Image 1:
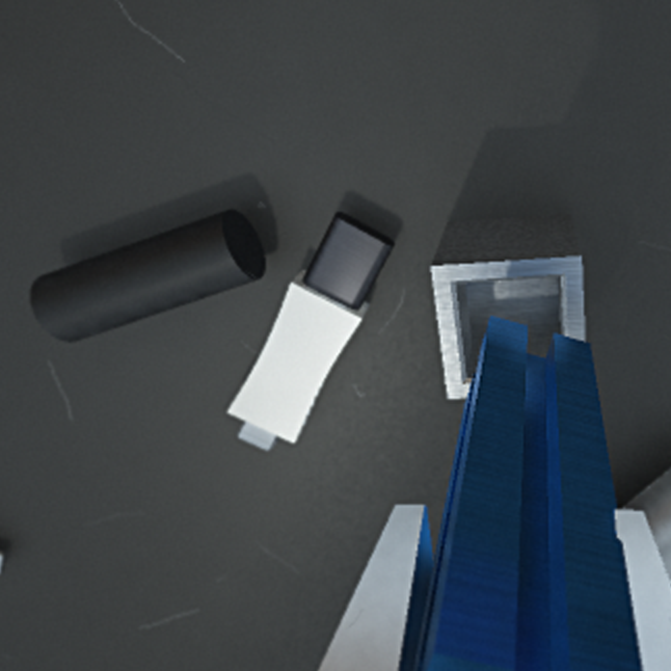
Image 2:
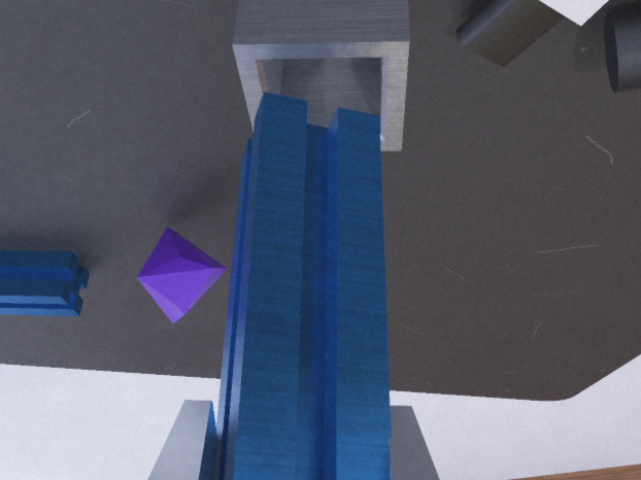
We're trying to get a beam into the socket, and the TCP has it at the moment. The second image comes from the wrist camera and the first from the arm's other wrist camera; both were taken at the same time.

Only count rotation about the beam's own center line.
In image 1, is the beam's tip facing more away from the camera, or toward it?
Away

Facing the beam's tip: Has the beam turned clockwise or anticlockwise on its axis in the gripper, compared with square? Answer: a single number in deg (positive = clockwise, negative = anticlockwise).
-15

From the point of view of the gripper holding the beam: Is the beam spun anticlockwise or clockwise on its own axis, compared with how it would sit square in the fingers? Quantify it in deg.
Clockwise, 15°
